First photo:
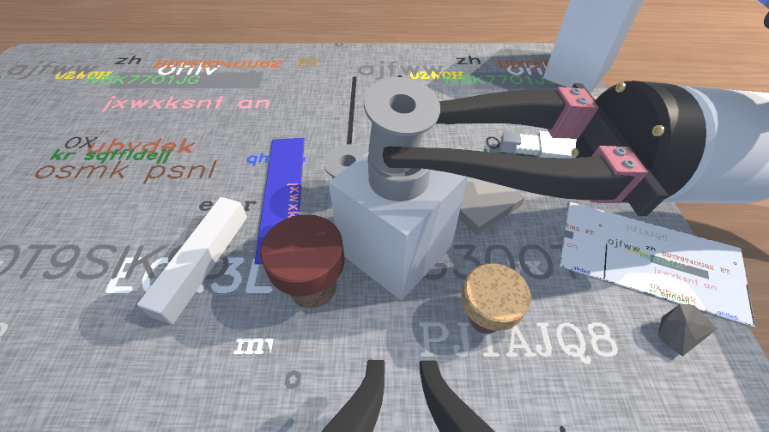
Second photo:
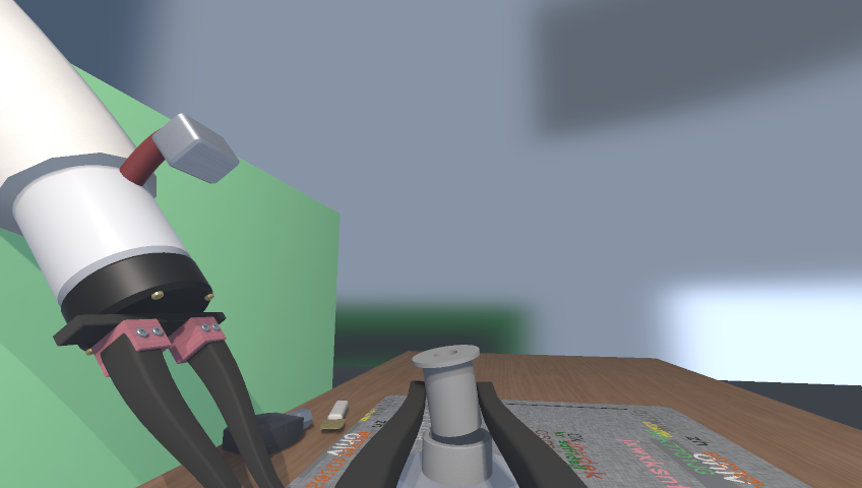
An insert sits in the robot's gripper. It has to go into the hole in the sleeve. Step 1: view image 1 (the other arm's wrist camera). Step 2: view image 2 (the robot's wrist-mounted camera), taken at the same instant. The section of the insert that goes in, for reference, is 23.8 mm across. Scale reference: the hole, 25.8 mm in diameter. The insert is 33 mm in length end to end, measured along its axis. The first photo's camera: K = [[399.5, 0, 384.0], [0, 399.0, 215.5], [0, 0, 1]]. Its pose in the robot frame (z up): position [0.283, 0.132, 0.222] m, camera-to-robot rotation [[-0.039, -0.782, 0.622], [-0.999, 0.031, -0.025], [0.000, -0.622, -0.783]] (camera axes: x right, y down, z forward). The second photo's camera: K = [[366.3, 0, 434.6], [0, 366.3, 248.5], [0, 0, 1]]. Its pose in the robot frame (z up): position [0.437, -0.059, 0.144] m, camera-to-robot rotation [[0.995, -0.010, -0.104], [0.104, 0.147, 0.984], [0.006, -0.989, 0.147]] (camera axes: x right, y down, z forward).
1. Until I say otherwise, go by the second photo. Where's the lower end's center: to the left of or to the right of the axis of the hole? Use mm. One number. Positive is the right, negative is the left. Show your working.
Lower end at (456, 424), hole at (456, 434)
Gap along the axis ≈ 3.0 mm
Pushed straight in, it lands at (456, 431)
Its miss has a component of 0.2 px to the left
Scale that way ≈ 2.17 px/mm
Offset = 0.2 / 2.17 = 0.1 mm
Answer: -0.1

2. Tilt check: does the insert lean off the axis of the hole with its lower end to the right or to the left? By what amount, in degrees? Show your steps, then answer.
Lower end at (456, 424)
30 mm back along its center line: (446, 360)
If it were straight, that would be at (456, 358)
The difference has a component of 9.8 px to the left
At about 2.1 px/mm, that's 9.8 / 2.1 = 4.7 mm
Its rear end leans asin(4.7 / 30) = 9° that way, so its lower end points to the right
Answer: right, 9 degrees

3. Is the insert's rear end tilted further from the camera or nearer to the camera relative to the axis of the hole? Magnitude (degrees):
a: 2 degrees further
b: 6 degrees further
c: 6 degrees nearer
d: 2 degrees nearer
c

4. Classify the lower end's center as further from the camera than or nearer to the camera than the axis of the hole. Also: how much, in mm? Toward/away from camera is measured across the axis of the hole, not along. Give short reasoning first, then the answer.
The second photo: lower end at (456, 424), hole at (456, 434)
The first photo: lower end at (392, 153), hole at (399, 157)
Let g be the gap along the axis, d the offset away from the second photo's camera, and s the offset to the right in the second photo
s ≈ -0.1 mm
In the second photo it looks 4.0 mm out along the axis: 0.95 g + 0.31 d = 4.0
In the first photo it looks -3.5 mm across the axis (right is positive): -0.99 d - 0.14 s = -3.5
Solving: g = 3.1 mm, d = 3.5 mm
Answer: further, 3.5 mm

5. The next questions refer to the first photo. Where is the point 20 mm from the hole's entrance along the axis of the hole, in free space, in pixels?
(401, 125)

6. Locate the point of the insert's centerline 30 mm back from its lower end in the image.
(401, 109)

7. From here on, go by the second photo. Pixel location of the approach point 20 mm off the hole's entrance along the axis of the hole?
(456, 388)

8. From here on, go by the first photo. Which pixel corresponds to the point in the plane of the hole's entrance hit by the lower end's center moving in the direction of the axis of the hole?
(392, 158)

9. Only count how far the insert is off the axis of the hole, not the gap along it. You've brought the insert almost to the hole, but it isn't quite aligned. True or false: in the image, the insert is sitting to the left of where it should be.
True

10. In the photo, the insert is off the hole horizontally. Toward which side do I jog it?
The right side
